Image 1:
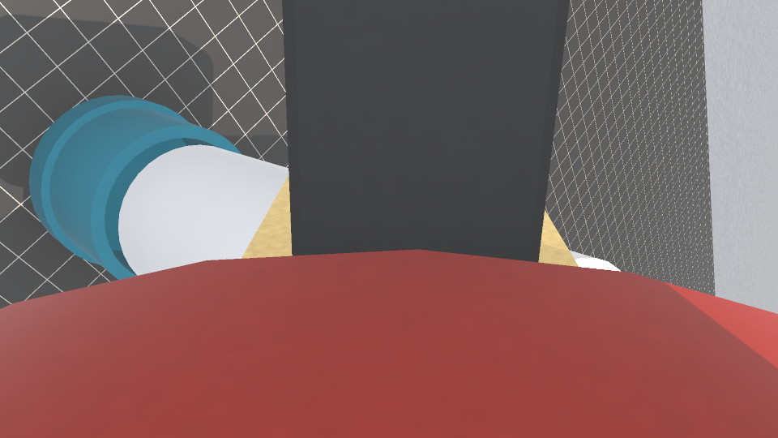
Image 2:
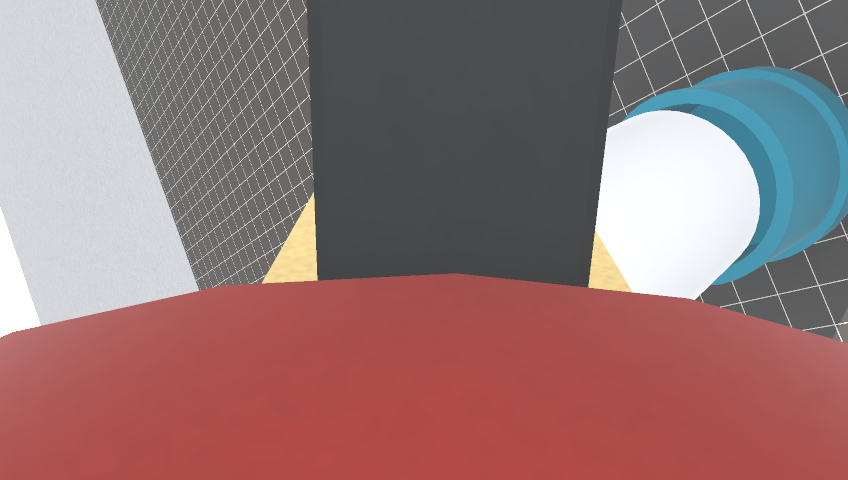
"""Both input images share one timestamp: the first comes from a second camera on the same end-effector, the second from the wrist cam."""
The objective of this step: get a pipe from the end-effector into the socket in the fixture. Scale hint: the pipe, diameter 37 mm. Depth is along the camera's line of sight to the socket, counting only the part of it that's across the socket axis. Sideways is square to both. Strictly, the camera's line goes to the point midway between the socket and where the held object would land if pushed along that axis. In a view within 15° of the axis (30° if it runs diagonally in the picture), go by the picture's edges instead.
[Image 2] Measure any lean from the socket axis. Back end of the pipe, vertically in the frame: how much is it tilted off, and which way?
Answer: 7°, down
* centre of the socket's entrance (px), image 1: (180, 211)
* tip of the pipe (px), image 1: (198, 221)
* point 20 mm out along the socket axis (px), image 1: (222, 235)
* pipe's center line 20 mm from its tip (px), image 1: (235, 241)
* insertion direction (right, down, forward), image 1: [-0.70, -0.27, 0.66]
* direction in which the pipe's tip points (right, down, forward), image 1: [-0.64, -0.21, 0.74]
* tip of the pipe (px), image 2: (667, 197)
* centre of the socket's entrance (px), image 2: (687, 190)
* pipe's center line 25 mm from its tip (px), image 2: (609, 237)
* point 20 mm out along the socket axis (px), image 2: (638, 208)
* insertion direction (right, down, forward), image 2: [0.73, -0.23, 0.64]
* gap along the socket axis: 8.6 mm
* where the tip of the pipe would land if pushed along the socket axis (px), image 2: (687, 189)
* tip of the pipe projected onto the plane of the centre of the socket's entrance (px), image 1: (180, 212)

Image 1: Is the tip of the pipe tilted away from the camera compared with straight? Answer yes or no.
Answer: yes

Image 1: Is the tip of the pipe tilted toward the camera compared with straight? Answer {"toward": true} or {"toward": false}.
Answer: {"toward": false}
